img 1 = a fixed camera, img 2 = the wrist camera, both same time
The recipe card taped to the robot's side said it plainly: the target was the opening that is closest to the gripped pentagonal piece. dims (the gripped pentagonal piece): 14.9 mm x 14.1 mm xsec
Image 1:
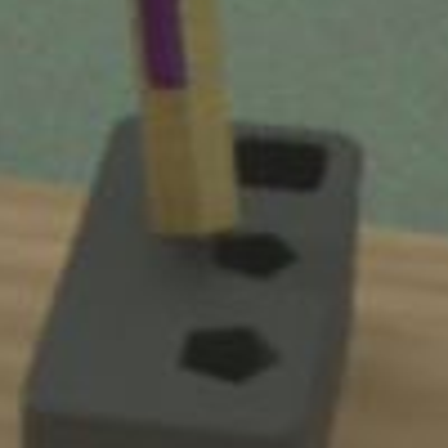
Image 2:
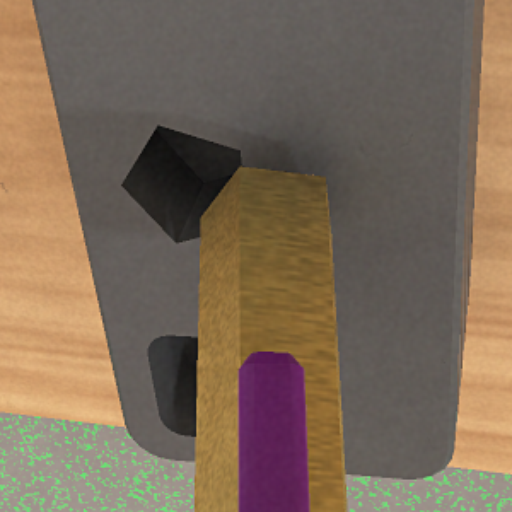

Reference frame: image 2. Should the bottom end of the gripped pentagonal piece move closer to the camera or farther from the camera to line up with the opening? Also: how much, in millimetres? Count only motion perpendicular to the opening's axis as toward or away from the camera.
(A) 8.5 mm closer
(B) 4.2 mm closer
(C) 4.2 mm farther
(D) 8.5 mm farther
C
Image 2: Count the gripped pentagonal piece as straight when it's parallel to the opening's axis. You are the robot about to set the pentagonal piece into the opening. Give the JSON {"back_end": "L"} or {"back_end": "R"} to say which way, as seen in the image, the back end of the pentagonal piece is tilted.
{"back_end": "R"}
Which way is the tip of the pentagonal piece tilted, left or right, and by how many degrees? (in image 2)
Left, 17 degrees
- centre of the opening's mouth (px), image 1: (253, 254)
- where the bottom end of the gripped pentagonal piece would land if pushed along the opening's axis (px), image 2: (276, 190)
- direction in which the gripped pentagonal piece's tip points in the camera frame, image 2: [0.00, -0.85, 0.52]
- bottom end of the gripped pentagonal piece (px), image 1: (194, 231)
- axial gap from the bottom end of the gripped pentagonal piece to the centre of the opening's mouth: 3.3 mm
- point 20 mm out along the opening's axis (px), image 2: (140, 288)
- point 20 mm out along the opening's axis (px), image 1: (257, 151)
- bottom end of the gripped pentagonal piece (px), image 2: (270, 206)
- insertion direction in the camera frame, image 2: [0.21, -0.65, 0.73]
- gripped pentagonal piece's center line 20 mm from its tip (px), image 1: (182, 114)
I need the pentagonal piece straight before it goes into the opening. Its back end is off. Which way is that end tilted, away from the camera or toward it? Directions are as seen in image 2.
Away from the camera.
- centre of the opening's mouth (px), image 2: (188, 187)
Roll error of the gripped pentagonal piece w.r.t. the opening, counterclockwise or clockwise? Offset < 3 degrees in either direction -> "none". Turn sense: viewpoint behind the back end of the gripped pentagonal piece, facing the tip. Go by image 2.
none
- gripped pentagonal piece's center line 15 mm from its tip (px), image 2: (273, 317)
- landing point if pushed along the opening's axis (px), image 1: (193, 247)
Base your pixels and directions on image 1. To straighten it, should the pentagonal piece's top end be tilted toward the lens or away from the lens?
Toward the lens, 19 degrees.
